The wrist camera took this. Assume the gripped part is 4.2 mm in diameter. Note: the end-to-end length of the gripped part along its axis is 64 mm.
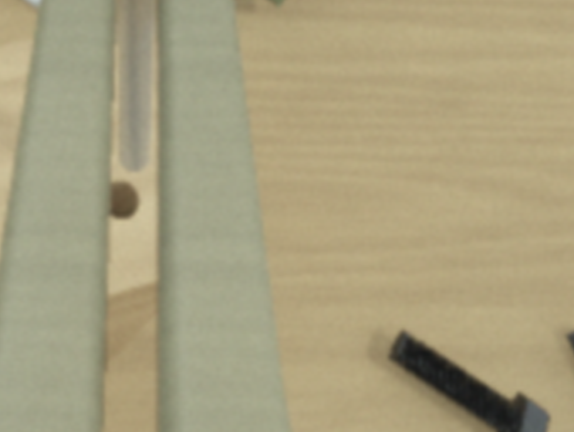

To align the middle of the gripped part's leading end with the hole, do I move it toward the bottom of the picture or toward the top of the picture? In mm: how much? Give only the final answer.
Down, 0.5 mm
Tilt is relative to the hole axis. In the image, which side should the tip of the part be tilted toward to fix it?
Left
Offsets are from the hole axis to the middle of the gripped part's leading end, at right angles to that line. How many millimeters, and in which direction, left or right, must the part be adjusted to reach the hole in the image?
1.4 mm, right
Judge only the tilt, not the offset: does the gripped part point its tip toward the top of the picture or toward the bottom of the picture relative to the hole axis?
Down
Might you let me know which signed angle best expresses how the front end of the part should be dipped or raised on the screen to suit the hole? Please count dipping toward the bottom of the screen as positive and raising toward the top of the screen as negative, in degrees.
-8°
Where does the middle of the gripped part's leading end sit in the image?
[134, 157]
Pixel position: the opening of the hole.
[120, 199]
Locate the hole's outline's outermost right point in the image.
[139, 201]
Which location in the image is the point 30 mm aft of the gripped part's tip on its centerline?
[136, 17]
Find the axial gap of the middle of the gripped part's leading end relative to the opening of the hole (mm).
13.6 mm
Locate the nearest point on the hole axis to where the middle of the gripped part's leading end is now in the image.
[144, 162]
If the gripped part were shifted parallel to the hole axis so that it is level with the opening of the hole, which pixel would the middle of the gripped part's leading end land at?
[111, 194]
